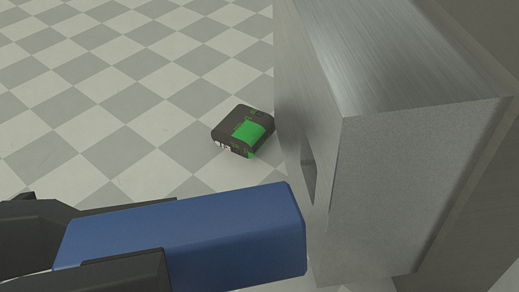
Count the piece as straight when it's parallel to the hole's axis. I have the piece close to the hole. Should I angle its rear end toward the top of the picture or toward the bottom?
Top
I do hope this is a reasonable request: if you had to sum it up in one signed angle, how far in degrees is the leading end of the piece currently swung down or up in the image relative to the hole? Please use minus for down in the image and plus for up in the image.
+2°
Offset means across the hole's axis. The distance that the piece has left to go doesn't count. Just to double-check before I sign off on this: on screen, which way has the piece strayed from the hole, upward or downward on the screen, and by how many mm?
Downward, 16.6 mm
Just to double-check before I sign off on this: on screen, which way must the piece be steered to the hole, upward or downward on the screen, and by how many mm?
Upward, 16.6 mm
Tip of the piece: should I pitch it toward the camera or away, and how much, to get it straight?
Toward, 2°
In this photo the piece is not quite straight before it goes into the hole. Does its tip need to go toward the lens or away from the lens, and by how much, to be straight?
Toward the lens, 2°
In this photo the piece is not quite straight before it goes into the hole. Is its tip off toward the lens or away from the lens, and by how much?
Away from the lens, 2°
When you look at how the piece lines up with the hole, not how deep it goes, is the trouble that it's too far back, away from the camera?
No
